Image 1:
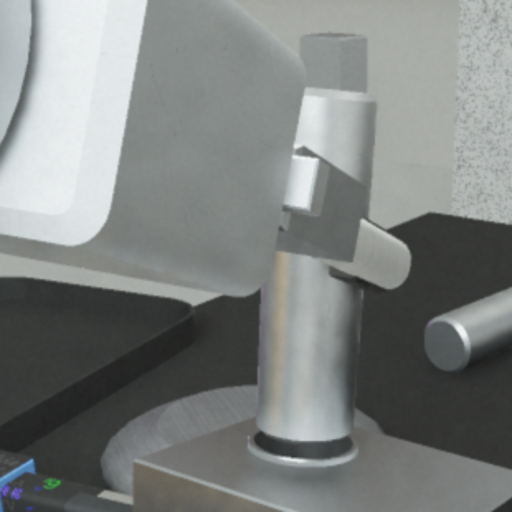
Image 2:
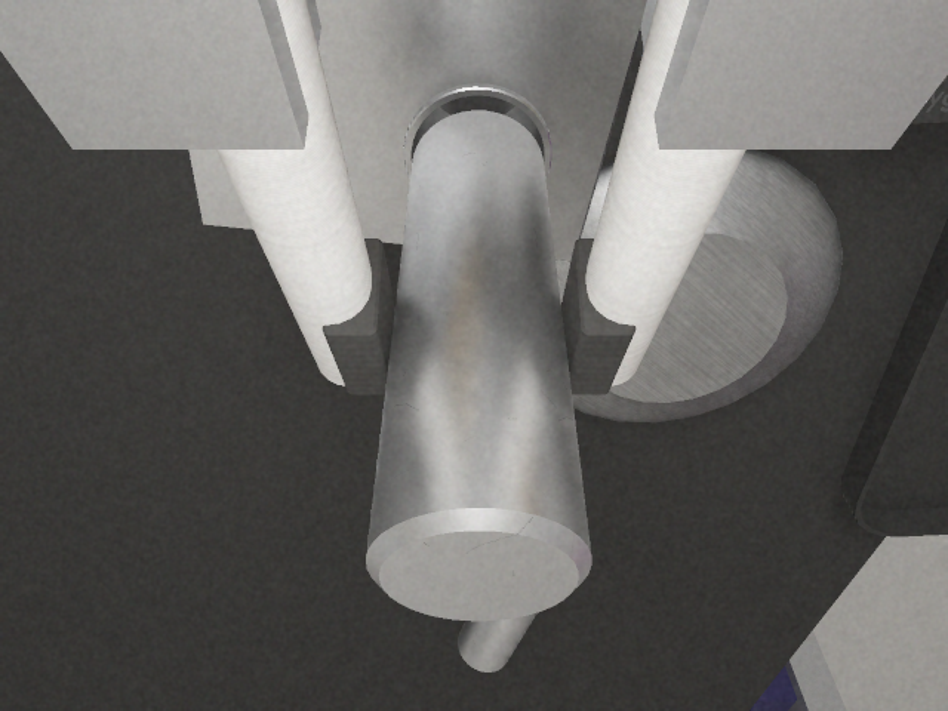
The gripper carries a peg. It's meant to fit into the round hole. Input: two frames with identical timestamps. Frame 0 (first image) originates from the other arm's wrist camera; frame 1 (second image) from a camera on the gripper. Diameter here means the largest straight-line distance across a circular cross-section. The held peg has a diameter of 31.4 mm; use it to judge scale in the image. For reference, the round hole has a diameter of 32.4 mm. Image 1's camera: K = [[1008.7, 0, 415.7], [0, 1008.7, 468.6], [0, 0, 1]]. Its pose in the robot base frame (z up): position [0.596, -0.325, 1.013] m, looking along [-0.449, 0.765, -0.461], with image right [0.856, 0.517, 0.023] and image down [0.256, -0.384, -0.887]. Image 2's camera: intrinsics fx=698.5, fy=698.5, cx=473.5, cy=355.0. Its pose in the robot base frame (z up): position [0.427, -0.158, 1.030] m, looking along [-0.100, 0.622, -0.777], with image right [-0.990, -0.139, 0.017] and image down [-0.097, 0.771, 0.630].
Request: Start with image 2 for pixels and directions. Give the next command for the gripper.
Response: It's lined up and straight, so guide it straight in.
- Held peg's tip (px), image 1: x=304, y=430
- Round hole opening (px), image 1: x=303, y=440
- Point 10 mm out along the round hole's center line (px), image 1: x=305, y=411
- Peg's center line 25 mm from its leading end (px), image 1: x=308, y=355
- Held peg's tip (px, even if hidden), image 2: x=477, y=167
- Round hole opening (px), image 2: x=477, y=159
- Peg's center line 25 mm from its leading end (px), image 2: x=477, y=230
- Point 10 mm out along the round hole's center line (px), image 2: x=478, y=182
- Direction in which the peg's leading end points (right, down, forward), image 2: [0.00, -0.73, 0.68]
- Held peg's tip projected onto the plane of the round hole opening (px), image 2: x=477, y=159
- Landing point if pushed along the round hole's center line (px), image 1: x=303, y=440
